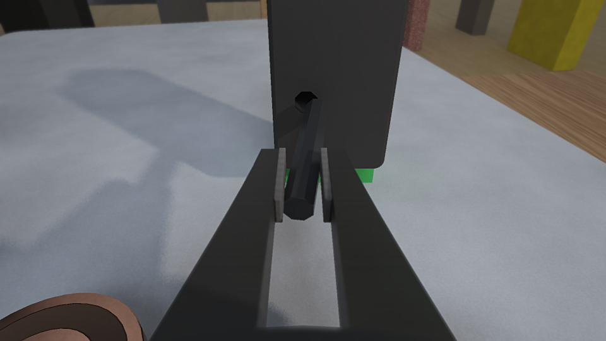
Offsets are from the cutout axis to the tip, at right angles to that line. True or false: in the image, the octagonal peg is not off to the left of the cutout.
True
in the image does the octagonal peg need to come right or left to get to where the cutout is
left
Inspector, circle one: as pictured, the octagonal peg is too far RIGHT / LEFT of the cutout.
Right
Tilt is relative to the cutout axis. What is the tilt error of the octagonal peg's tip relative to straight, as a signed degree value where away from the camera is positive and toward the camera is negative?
-5°
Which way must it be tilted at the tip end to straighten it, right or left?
left
